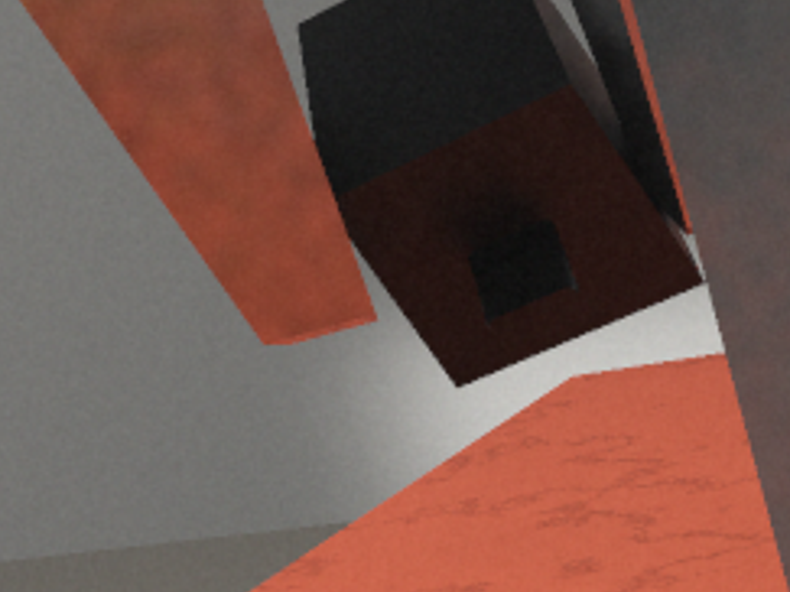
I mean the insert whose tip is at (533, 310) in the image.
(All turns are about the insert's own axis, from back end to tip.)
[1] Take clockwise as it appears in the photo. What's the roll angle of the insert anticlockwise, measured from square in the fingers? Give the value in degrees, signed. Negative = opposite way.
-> +14
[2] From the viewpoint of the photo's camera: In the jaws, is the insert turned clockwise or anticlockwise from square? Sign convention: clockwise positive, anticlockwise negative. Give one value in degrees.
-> -14
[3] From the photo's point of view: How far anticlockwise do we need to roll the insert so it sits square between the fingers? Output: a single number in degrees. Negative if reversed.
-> -14
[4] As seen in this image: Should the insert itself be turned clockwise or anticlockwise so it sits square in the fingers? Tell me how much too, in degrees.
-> clockwise, 14 degrees
